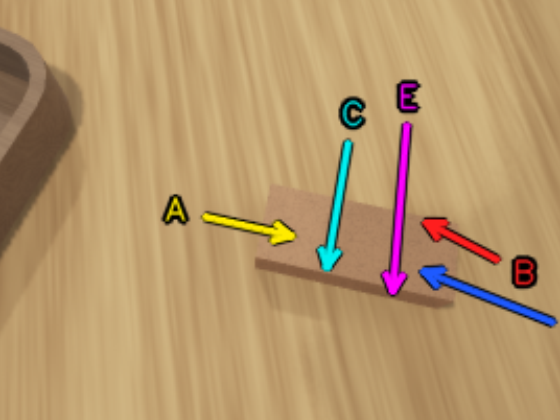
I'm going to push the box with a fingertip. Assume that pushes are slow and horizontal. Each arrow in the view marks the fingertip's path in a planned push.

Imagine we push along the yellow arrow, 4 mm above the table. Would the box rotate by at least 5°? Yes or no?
No
